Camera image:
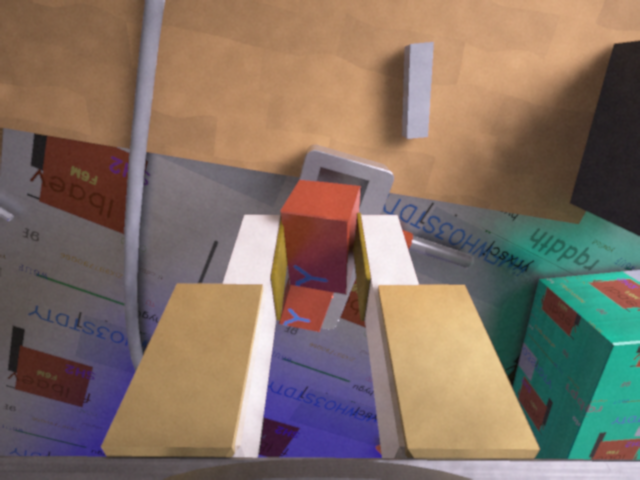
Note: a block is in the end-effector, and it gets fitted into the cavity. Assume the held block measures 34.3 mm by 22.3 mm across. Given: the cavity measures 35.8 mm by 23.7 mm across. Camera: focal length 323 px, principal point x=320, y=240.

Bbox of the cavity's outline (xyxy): [300, 166, 369, 246]
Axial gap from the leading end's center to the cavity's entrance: 29 mm
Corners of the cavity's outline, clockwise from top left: x=320, y=166, x=369, y=180, x=345, y=246, x=300, y=235
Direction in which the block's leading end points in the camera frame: [0.25, -0.62, 0.74]
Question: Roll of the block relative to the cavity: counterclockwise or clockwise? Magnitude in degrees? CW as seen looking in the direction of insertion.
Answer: Counterclockwise, 16°
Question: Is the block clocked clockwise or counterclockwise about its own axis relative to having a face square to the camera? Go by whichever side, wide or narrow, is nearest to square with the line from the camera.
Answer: Counterclockwise
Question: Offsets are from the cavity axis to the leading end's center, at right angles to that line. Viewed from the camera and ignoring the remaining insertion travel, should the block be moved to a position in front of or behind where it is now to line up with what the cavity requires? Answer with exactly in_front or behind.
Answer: behind
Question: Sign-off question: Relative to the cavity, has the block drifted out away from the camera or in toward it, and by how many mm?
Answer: In toward the camera, 6 mm
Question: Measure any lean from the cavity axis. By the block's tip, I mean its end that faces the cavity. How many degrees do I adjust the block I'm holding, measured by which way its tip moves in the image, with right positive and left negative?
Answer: -18°
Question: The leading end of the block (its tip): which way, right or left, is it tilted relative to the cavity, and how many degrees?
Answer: Right, 18°
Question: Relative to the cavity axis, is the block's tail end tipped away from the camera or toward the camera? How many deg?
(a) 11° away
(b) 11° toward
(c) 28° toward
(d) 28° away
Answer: a
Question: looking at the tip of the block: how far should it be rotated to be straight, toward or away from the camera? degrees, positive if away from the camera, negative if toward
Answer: +11°
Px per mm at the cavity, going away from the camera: 1.9
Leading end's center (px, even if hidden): x=330, y=220
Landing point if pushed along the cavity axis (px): x=327, y=197
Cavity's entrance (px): x=333, y=209
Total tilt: 21°
